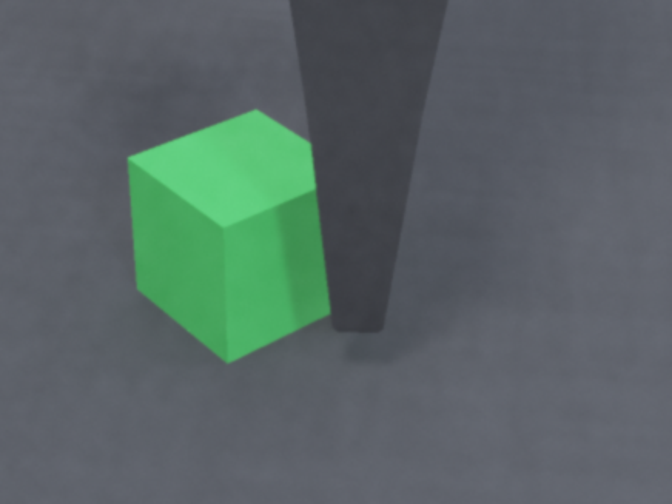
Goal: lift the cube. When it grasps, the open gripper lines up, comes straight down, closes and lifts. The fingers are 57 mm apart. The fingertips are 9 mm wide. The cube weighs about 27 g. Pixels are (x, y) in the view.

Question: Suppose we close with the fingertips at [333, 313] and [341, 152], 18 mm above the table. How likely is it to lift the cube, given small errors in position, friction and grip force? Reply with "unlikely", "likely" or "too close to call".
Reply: unlikely
